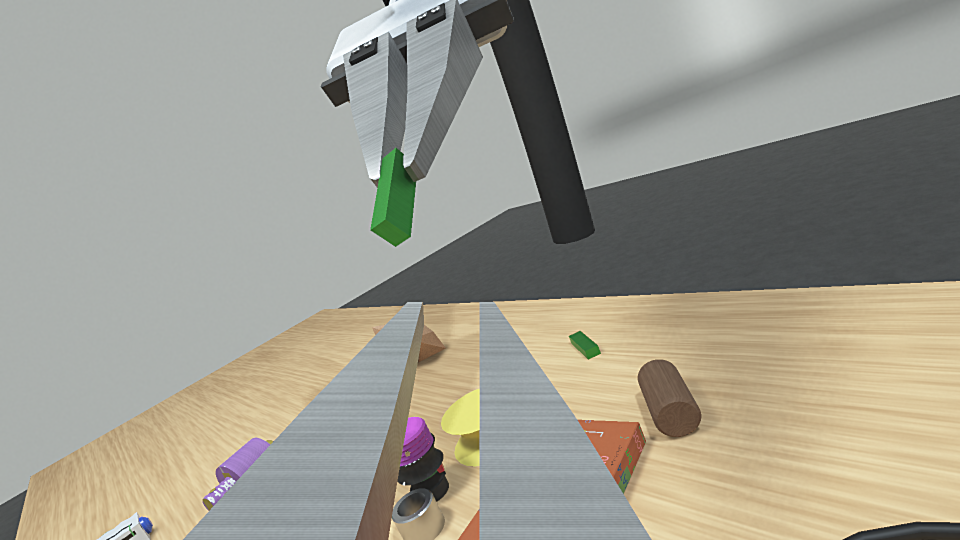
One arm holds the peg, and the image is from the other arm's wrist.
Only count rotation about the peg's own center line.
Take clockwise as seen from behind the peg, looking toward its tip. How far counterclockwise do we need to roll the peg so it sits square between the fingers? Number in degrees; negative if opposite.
17

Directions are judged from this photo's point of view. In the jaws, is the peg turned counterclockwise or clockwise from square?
counterclockwise

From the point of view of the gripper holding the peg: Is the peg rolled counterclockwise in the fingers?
no
